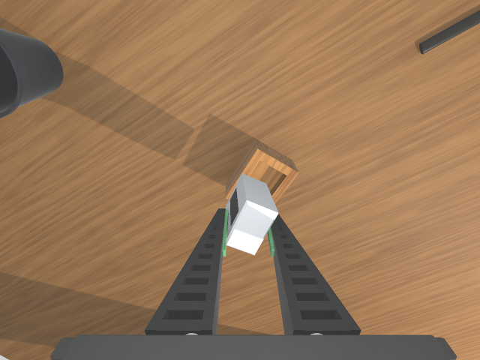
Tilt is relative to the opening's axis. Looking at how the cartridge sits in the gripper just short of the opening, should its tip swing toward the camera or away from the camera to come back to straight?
Its tip should swing 5.9° toward the camera.

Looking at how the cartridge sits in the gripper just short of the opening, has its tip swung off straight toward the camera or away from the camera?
Its tip has swung 5.9° away from the camera.

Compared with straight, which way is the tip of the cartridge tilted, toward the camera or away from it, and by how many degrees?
Away from the camera, 5.9°

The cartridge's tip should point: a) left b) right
b

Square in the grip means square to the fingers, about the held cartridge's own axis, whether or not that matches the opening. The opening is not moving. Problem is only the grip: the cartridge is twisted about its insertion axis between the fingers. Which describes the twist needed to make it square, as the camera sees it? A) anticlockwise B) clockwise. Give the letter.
A

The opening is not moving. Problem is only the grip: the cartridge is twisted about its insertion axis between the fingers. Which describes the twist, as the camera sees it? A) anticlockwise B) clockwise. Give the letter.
B

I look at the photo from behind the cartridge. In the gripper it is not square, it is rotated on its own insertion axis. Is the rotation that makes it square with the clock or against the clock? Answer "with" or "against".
against

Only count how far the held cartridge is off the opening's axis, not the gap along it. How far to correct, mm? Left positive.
-11.8 mm

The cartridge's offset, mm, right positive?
-11.8 mm

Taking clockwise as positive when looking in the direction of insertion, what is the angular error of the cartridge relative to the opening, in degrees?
-5.7°
